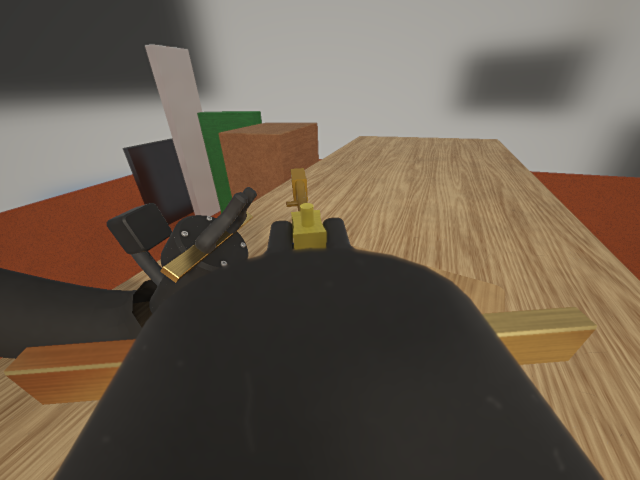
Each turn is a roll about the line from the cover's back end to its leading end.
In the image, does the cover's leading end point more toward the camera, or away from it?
Away
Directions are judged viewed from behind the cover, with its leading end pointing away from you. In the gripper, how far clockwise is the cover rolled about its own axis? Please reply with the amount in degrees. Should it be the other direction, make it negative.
0.0
